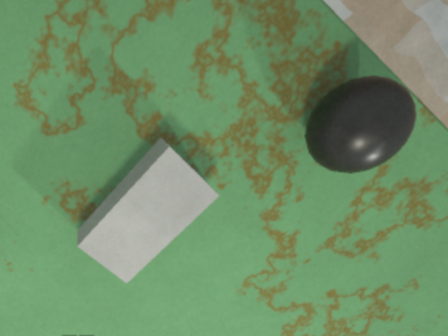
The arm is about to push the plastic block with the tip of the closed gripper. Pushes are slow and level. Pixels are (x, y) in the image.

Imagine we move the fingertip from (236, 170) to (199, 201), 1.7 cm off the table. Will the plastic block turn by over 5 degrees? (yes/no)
yes
